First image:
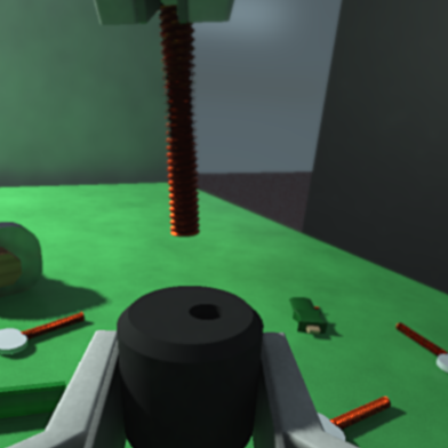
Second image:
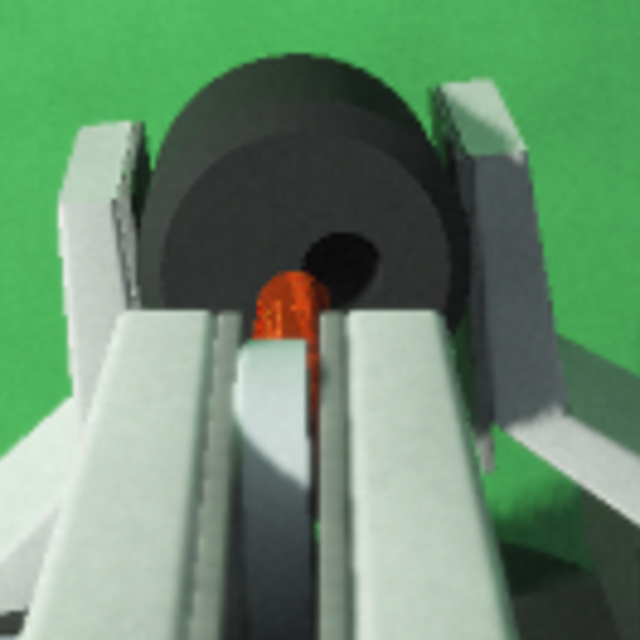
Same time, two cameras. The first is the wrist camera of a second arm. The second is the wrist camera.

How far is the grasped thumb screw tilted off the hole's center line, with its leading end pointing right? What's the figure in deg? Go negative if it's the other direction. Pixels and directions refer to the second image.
2
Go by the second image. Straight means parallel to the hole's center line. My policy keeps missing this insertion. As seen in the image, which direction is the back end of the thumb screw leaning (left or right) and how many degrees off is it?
Left, 2 degrees
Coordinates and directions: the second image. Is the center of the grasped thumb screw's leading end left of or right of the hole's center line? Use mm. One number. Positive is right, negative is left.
-4
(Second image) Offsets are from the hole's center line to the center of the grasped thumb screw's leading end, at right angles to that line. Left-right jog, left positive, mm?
-4 mm
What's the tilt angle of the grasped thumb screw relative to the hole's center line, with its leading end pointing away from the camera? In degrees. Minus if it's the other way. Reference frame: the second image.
0
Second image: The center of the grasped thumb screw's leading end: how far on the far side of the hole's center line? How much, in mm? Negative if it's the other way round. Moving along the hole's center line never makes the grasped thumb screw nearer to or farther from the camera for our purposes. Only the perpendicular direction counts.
-2
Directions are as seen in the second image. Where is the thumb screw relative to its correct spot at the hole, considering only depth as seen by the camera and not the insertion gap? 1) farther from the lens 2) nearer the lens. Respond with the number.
2
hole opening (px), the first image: [206, 311]
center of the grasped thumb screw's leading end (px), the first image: [185, 233]
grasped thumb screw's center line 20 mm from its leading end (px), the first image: [179, 98]
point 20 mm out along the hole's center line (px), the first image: [209, 196]
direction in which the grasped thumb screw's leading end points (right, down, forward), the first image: [0.01, 0.91, 0.42]
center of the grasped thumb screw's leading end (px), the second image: [294, 305]
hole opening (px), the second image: [342, 271]
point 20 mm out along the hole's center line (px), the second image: [360, 357]
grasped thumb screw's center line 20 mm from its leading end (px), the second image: [288, 411]
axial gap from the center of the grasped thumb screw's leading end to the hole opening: 13 mm
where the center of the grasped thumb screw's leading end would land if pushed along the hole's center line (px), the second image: [289, 252]
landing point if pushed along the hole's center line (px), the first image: [185, 306]
